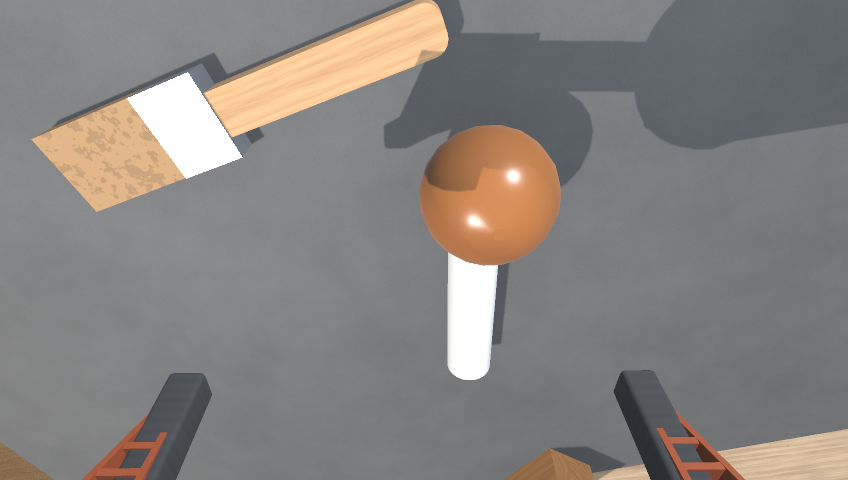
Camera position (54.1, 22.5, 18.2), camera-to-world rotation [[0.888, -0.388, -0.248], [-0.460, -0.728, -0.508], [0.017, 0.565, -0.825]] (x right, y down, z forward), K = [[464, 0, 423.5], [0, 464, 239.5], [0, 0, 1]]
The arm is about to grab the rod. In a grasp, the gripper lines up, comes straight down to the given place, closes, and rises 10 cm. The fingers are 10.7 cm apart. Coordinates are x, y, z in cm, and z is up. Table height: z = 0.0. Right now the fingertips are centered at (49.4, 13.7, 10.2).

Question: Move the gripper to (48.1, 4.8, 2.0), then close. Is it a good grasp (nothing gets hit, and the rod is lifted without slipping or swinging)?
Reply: No

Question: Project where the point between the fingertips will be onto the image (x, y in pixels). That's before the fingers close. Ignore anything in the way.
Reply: (474, 358)

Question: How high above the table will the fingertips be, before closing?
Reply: 2.0 cm
